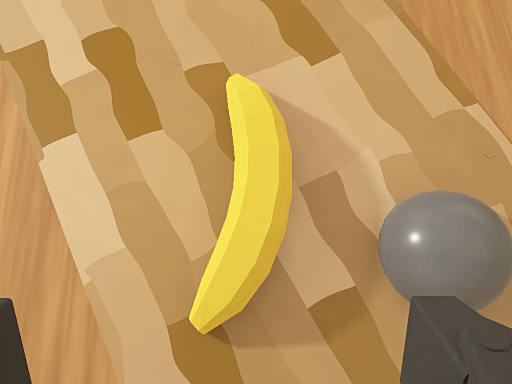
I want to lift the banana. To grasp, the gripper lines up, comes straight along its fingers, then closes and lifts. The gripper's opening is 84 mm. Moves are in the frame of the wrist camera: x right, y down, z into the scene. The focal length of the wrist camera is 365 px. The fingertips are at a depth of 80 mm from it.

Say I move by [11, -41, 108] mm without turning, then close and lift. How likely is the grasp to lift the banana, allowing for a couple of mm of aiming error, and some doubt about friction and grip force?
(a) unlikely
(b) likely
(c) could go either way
c

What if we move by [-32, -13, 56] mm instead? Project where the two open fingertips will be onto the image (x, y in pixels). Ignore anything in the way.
[32, 247] and [257, 245]

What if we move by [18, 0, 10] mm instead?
[121, 327] and [464, 325]

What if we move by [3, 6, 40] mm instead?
[110, 309] and [365, 308]

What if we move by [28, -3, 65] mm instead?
[197, 267] and [409, 266]

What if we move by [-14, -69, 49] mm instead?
[70, 91] and [308, 89]
